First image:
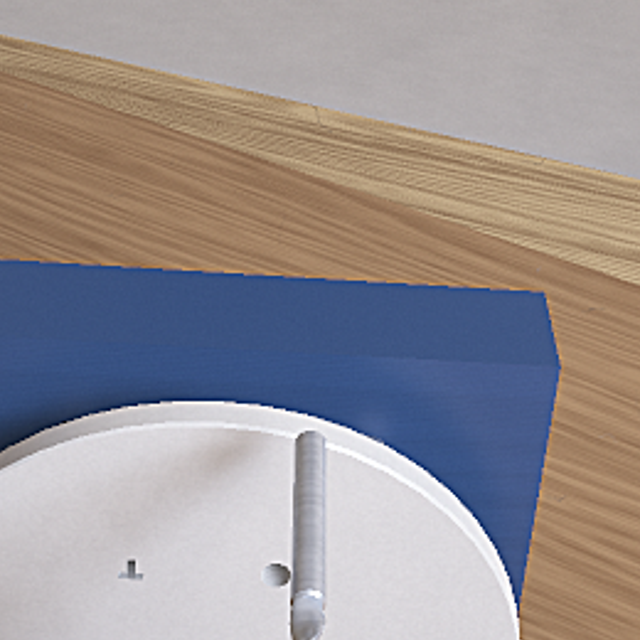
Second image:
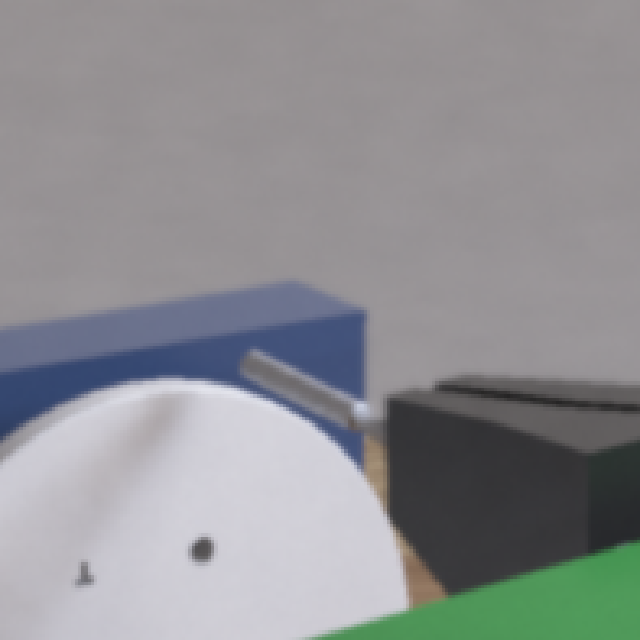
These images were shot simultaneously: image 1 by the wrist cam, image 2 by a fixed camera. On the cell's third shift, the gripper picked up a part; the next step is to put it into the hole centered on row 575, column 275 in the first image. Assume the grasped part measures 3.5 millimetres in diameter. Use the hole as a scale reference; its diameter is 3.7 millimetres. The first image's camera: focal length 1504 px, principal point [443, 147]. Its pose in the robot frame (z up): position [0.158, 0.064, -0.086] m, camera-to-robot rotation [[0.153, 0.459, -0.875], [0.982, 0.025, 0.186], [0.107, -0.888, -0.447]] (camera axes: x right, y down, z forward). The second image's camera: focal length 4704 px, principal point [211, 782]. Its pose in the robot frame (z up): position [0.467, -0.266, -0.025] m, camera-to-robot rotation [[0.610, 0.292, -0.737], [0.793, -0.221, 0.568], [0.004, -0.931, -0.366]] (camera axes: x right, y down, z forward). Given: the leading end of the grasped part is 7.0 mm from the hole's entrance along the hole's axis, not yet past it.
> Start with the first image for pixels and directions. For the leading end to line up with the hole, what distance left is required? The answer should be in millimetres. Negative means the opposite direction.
3.3
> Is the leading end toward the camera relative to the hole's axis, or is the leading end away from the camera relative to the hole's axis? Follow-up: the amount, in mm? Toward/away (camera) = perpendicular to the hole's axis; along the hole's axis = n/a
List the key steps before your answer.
The first image: leading end at [310, 440], hole at [275, 575]
The second image: leading end at [250, 363], hole at [202, 550]
Let g be the gap along the axis, d the offset away from the first image's camera, and s the offset to the right in the first image
s ≈ 3.3 mm
In the first image it looks -14.3 mm out along the axis: 0.68 g + 0.73 d - 0.01 s = -14.3
In the second image it looks -23.4 mm across the axis (down is positive): 0.83 d - 0.56 s = -23.4
Solving: g = 6.9 mm, d = -26.0 mm
Answer: Toward, 26.0 mm
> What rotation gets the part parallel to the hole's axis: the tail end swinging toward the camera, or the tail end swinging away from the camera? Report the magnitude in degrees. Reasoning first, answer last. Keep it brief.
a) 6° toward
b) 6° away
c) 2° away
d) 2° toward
If it were straight, the part would be seen about 38° from end-on
It's seen about 40° from end-on
Its tail end leans 40 - 38 = 2° away from the camera, so its leading end points toward the camera
Answer: d
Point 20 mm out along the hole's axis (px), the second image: [288, 594]
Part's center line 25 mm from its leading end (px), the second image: [364, 421]
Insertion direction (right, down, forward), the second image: [-0.53, -0.31, 0.79]
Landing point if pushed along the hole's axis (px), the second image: [220, 350]
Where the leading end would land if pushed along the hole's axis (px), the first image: [311, 402]
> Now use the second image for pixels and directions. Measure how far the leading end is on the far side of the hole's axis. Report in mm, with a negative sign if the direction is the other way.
-11.1
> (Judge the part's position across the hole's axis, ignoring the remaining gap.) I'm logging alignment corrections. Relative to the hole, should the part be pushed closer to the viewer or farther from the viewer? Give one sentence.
It should be pushed farther from the viewer.
